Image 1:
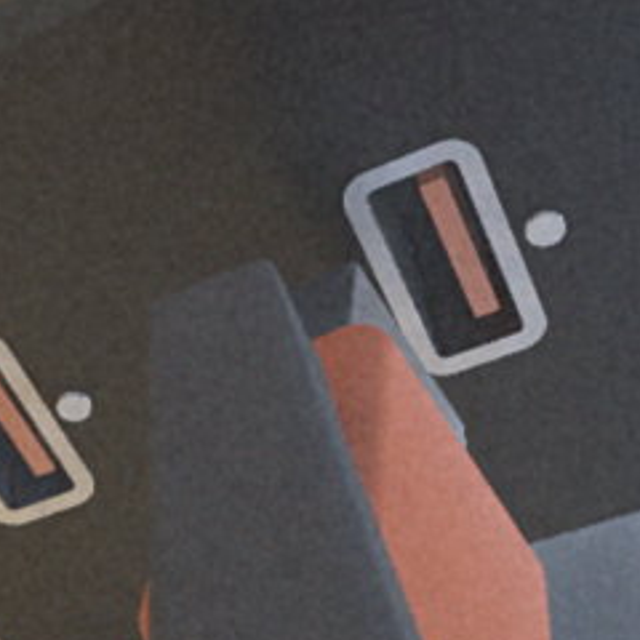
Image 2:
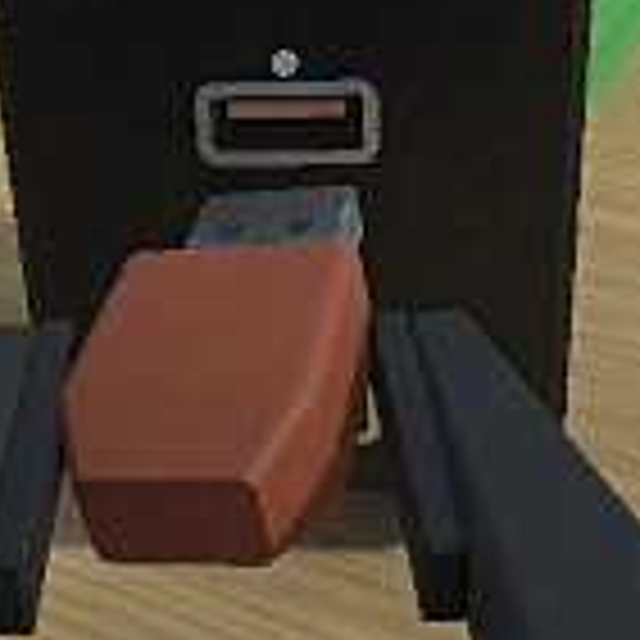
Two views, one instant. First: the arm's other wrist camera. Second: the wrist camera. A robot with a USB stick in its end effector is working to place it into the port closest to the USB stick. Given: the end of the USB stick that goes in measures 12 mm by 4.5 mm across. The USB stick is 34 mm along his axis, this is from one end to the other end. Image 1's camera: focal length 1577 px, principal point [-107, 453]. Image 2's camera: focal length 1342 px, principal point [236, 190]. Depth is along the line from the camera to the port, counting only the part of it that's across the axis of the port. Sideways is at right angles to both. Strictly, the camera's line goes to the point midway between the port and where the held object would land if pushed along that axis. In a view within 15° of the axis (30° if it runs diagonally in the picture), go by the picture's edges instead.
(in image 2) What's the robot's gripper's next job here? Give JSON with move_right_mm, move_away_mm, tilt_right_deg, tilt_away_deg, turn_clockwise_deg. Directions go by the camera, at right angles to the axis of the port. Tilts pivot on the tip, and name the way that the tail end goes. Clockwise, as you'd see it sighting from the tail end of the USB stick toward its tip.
{"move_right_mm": -0.7, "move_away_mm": -4.9, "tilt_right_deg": 8, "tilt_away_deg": -7, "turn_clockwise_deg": 9}
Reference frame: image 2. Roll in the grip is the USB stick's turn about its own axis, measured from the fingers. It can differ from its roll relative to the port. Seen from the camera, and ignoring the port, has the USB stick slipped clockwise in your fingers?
No
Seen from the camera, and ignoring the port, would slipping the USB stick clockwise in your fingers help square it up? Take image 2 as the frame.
Yes
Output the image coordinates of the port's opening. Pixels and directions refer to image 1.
[446, 263]
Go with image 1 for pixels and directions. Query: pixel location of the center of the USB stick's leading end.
[373, 362]
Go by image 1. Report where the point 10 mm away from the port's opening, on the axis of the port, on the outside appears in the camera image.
[476, 371]
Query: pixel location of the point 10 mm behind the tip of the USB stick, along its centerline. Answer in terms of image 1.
[366, 466]
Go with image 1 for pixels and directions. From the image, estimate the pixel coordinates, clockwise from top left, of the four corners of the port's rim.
[362, 193], [455, 156], [527, 329], [439, 360]
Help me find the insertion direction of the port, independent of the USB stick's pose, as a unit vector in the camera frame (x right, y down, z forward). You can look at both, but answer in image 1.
[0.11, -0.64, 0.76]
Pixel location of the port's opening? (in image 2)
[286, 123]
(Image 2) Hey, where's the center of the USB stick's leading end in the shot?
[285, 212]
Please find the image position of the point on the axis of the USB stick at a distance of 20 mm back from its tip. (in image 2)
[226, 373]
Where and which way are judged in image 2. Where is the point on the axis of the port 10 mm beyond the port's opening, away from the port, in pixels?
[280, 176]
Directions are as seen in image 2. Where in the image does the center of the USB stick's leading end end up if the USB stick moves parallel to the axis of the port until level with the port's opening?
[289, 178]
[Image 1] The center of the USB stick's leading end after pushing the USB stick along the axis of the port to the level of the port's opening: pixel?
[360, 295]
